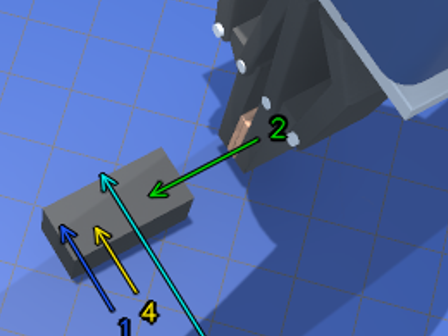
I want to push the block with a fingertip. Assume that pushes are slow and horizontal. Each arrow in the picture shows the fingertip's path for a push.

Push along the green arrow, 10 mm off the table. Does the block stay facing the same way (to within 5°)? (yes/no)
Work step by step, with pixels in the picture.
The push goes from (257, 139) to (151, 195).
In the picture, it goes mostly left.
The center of mass is at (116, 213).
The push's line passes through the center of mass.
Pushing left, through the center of mass, slides it with almost no turn.
Answer: yes
